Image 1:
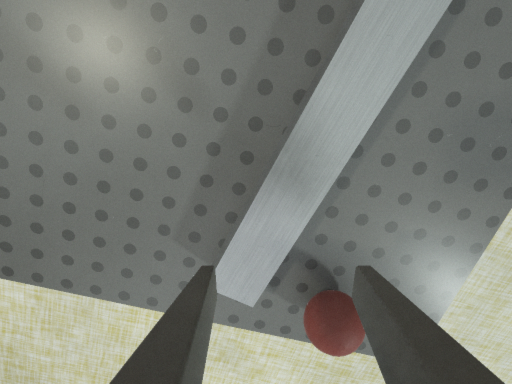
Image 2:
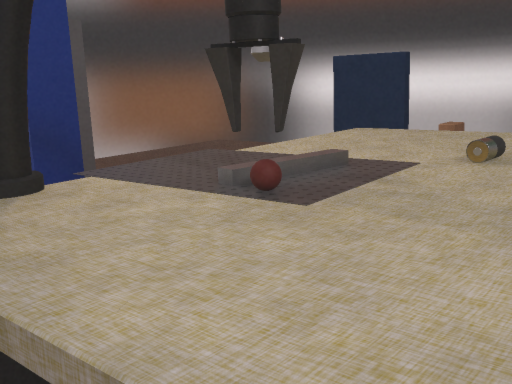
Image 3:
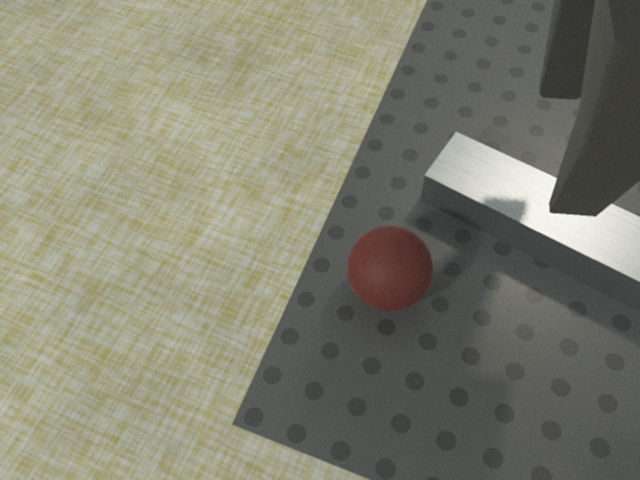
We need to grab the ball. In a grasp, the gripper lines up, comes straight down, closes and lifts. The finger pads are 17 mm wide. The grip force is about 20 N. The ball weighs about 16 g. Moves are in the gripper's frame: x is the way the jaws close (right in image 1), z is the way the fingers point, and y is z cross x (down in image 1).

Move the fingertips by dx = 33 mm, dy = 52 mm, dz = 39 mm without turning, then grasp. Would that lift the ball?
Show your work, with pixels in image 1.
Open fingertips: (287, 311) and (379, 311)
Their height above the table: 22 mm
Way in: clear.
The fingers overlap it by 14 mm from their tips.
Width at the pads: 33 mm
Once gripped, the pads press on it about 15° from head-on.
Weight: about 16 g
Center of mass: (333, 321), 11 mm horizontally from the middle of where it's gripped
The pads can hold that.
Answer: Yes
